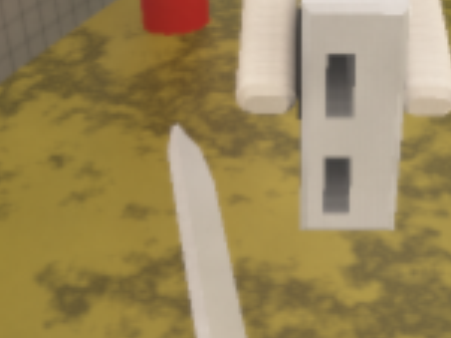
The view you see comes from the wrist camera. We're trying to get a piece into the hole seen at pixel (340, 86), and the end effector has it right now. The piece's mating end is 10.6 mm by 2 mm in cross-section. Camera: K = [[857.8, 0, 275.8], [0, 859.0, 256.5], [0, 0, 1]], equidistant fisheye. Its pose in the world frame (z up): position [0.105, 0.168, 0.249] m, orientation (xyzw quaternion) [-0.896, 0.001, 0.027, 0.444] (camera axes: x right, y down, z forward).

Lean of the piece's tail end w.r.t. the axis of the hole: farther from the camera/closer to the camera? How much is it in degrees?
7.3° farther
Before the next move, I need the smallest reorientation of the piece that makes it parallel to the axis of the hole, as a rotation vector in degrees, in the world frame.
[-8, 0, -11]
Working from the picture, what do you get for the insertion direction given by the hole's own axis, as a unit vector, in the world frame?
[0.00, 1.00, 0.01]
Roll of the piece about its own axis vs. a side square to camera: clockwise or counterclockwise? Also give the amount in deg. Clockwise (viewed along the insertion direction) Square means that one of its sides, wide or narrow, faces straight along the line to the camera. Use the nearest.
27.2° counterclockwise
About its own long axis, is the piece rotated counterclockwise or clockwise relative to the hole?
counterclockwise
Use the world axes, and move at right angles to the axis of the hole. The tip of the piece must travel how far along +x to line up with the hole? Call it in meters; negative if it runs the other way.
0.0275
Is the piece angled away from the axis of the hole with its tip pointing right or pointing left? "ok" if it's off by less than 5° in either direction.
left
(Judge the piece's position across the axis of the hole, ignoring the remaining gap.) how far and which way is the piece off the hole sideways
27.6 mm left
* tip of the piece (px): (186, 138)
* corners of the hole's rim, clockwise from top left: (326, 53), (355, 54), (353, 118), (325, 118)
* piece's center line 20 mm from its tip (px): (200, 215)
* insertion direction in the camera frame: [0.02, -0.61, 0.79]
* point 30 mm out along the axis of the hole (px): (347, 167)
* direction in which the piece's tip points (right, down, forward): [-0.18, -0.70, 0.69]
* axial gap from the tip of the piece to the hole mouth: 0.0223 m
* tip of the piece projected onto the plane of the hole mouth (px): (199, 82)
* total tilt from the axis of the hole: 14.2°
